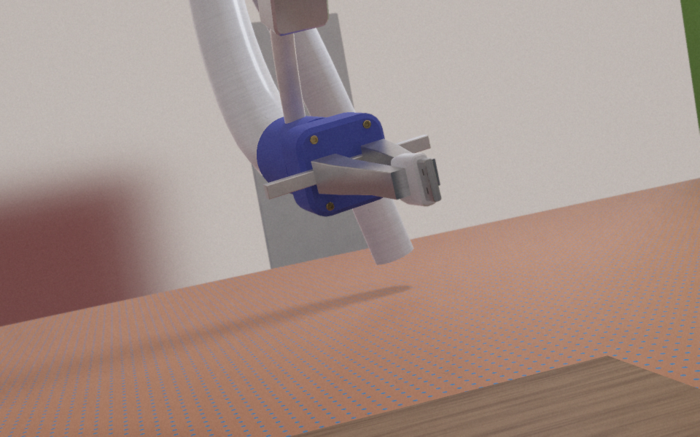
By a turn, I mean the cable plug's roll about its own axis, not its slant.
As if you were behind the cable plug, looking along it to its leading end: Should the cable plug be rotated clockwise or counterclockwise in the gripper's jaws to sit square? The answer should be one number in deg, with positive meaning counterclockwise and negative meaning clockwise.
0
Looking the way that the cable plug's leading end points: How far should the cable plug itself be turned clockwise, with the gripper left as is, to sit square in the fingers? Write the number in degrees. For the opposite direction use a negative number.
0
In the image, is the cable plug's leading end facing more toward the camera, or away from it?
toward
